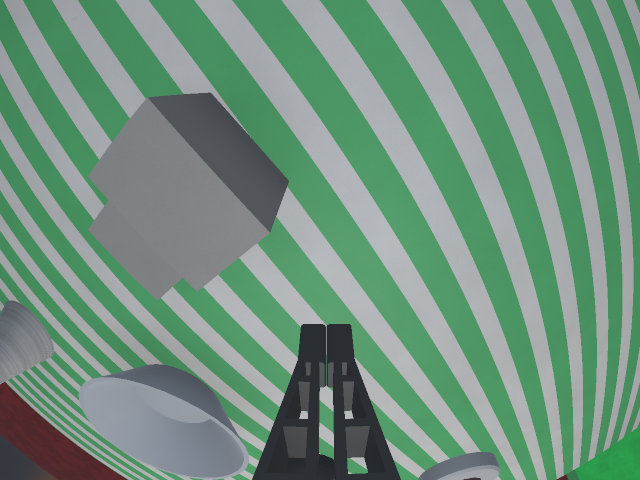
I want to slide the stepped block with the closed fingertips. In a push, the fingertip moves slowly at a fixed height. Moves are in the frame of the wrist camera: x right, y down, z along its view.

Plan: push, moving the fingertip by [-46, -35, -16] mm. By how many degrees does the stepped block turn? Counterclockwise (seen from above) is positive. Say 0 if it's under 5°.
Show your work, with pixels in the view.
The push goes from [326, 337] to [195, 248].
In the view, it goes mostly left.
The center of mass is at [185, 194]. Projected to the push's height, it's at [157, 218].
The push's line passes through the center of mass.
Pushing left, through the center of mass, slides it with almost no turn.
Answer: 0

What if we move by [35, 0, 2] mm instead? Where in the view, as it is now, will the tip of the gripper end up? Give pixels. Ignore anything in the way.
[411, 333]
